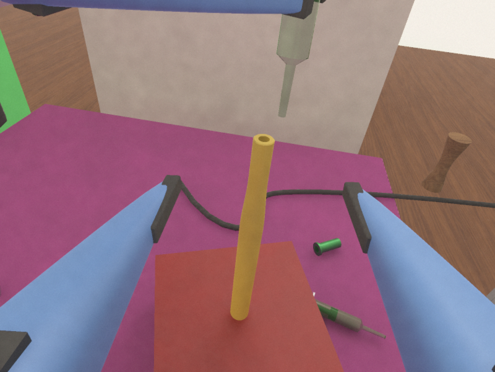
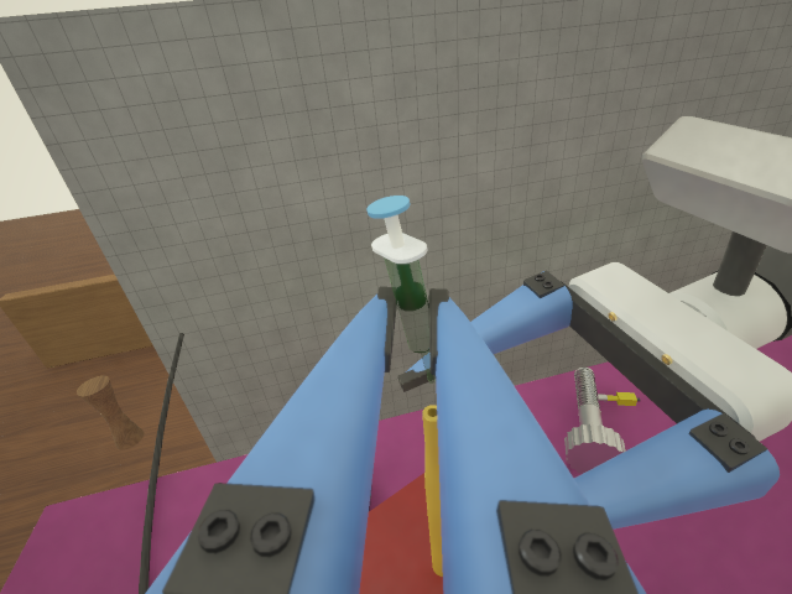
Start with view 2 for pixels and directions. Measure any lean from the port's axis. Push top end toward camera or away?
away
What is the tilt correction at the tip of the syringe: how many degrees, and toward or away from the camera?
2.0° toward the camera
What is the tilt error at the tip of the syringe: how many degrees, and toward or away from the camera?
2.0° away from the camera
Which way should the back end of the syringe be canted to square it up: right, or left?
It should be canted right.
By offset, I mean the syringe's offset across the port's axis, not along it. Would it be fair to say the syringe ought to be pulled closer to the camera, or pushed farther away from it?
pulled
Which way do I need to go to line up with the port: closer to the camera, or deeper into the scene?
Closer to the camera.
